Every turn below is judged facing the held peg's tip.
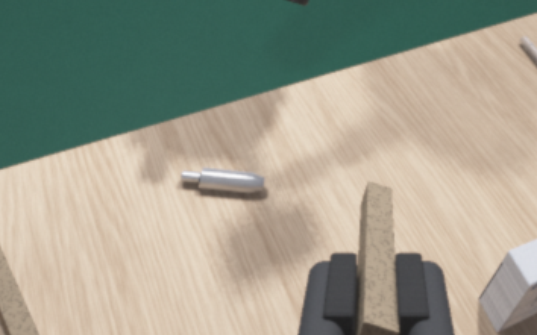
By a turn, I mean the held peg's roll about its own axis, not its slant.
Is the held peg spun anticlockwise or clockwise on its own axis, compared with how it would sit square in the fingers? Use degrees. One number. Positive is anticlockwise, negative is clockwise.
18
